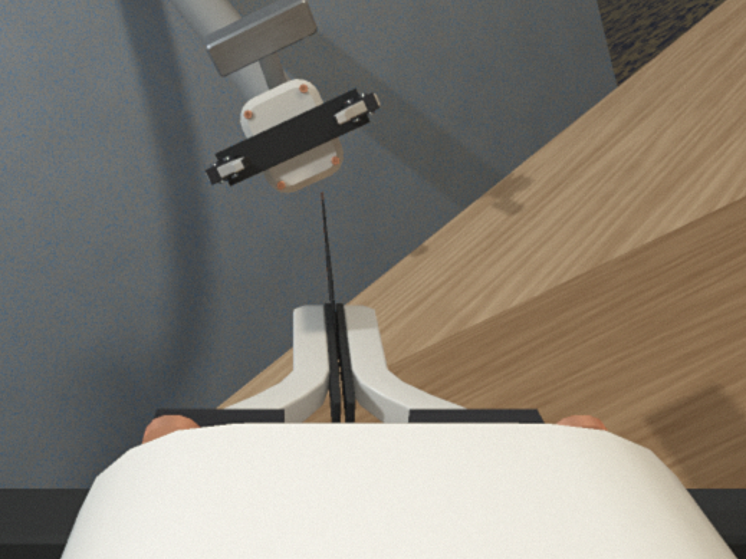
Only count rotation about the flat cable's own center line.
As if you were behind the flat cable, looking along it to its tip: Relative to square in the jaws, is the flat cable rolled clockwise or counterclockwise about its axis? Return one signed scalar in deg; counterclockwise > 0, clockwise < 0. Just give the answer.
5.1
